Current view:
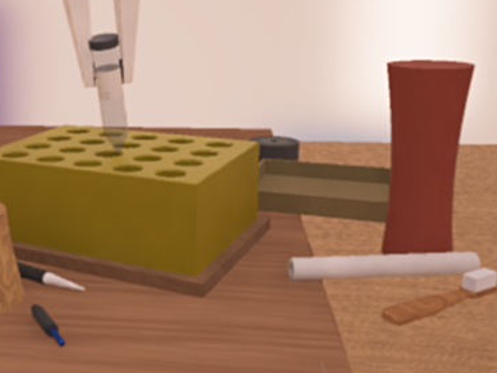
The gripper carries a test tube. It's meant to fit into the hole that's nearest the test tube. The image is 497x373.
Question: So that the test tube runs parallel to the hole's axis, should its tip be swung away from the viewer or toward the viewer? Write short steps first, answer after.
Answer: If it were straight, the test tube would be seen about 77° from end-on
It's seen about 66° from end-on
Its upper end leans 77 - 66 = 11° toward the viewer, so its tip points away from the viewer
Answer: Toward
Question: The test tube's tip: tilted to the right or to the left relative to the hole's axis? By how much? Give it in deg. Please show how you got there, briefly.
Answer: Tip at [118, 151]
50 mm back along its center line: [110, 91]
If it were straight, that would be at [117, 87]
The difference has a component of 7.6 px to the left
At about 1.32 px/mm, that's 7.6 / 1.32 = 5.8 mm
Its upper end leans asin(5.8 / 50) = 7° that way, so its tip points to the right
Answer: Right, 7°
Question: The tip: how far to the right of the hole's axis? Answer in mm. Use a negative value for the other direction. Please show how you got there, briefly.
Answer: Tip at [118, 151], hole at [108, 153]
Gap along the axis ≈ 0.6 mm
Pushed straight in, it lands at [118, 151]
Its miss has a component of 10.2 px to the right
Scale that way ≈ 1.29 px/mm
Offset = 10.2 / 1.29 = 7.9 mm
Answer: 7.9
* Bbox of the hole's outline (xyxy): [95, 150, 122, 156]
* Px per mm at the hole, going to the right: 1.3
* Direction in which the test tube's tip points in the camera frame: [0.15, 0.92, 0.36]
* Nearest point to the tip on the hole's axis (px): [108, 152]
